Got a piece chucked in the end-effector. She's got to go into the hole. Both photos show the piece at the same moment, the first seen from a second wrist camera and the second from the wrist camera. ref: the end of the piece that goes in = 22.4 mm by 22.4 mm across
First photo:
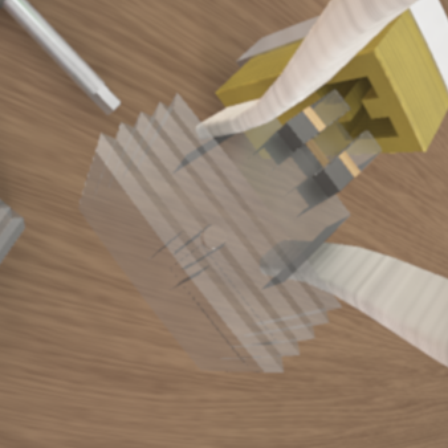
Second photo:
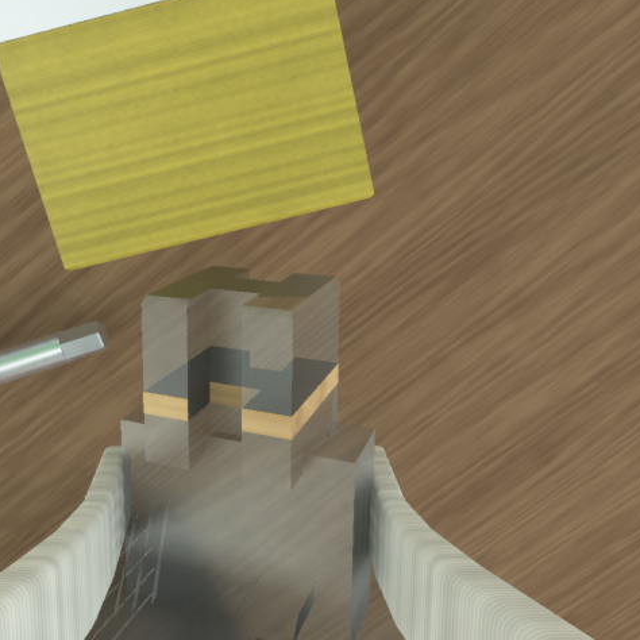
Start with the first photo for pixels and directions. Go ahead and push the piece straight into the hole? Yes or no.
No. Tilt the piece's rear end 8.9° to the right and 11.7° away from the viewer, pivoting on its tip. Twist it 23.0° clockwise, as seen from its rear end. Then push it straight in.
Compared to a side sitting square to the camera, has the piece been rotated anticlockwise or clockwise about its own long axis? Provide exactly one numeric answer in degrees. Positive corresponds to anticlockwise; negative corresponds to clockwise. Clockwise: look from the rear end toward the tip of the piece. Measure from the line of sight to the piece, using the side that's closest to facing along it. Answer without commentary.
-1.1
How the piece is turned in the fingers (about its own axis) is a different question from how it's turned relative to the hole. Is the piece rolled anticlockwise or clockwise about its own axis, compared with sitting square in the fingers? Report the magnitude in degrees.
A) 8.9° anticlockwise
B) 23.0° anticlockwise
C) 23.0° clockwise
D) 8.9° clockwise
B
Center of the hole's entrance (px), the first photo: x=355, y=111
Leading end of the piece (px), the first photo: x=338, y=135
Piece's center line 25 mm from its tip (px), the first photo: x=290, y=174
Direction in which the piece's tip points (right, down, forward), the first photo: [0.72, -0.49, 0.49]
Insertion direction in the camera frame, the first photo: [0.64, -0.69, 0.34]
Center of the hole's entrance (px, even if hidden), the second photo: x=224, y=202
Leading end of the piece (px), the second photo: x=246, y=285
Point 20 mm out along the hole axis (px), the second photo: x=257, y=328
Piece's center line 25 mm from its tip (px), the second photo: x=246, y=443
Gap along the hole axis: 12.8 mm
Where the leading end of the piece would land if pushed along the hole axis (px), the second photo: x=224, y=202
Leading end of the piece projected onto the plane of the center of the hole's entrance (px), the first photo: x=356, y=110
